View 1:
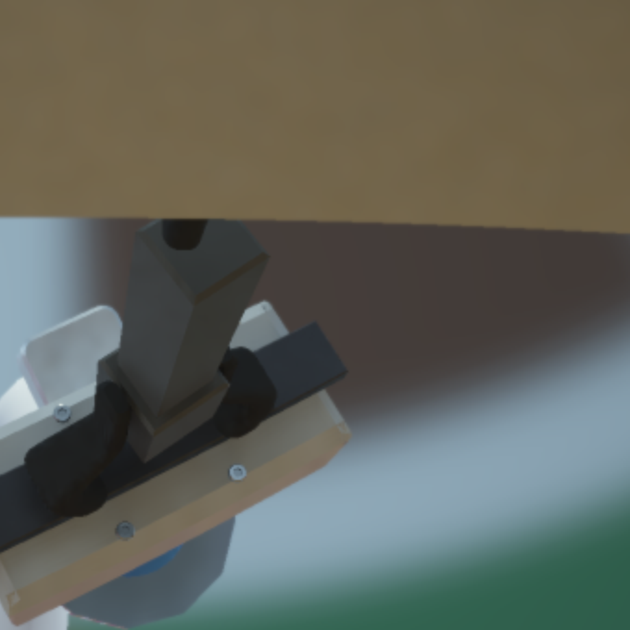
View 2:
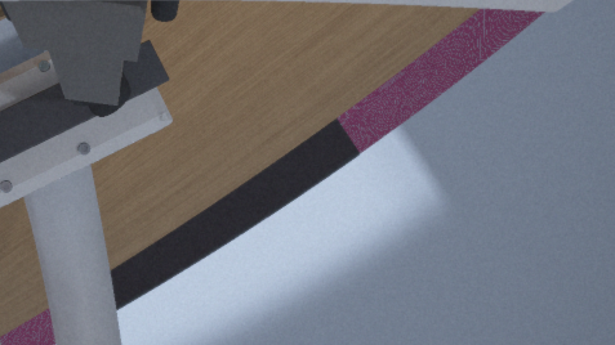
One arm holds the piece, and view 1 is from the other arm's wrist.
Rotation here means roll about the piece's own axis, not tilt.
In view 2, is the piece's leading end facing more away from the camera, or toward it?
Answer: Away
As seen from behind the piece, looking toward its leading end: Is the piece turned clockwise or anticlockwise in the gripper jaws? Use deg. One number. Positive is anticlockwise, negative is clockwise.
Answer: -7
